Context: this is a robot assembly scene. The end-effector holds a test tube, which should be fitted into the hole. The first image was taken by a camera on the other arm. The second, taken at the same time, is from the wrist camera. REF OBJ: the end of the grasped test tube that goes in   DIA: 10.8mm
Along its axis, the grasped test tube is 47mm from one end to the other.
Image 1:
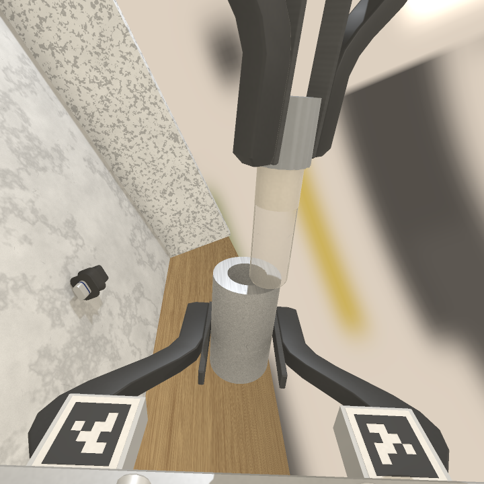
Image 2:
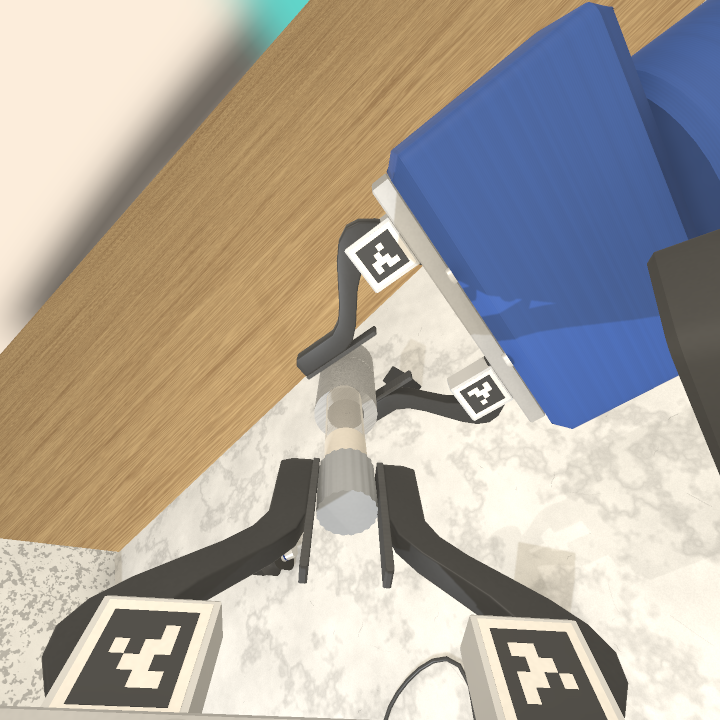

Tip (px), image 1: (267, 278)
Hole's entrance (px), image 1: (247, 273)
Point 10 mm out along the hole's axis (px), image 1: (250, 243)
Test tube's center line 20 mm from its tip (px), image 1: (275, 213)
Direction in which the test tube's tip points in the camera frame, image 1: [-0.05, 0.88, 0.47]
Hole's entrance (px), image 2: (345, 414)
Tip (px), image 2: (343, 398)
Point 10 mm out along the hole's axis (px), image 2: (345, 433)
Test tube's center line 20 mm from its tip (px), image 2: (345, 437)
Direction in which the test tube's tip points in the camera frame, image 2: [-0.05, -0.45, 0.89]
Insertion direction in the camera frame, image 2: [-0.01, -0.45, 0.89]
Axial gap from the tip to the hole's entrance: 1.1 mm
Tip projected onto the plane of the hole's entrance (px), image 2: (343, 396)
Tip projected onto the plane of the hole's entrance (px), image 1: (267, 281)
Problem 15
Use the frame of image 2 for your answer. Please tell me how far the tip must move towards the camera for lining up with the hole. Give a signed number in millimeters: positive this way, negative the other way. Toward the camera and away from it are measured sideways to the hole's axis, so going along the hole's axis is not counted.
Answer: -6.8
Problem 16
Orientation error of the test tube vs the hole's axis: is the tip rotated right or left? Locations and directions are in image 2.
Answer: Left
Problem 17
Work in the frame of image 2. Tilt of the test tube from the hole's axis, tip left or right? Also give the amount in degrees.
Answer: 2° left
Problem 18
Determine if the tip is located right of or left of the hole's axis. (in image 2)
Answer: Left
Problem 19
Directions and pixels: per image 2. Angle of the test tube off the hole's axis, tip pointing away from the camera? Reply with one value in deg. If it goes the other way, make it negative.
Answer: 0
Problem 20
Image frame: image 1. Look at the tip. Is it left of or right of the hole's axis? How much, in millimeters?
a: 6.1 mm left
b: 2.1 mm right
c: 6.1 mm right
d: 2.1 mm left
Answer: c
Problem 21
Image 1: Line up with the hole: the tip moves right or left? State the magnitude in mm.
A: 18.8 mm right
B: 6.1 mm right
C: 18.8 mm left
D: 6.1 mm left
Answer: D
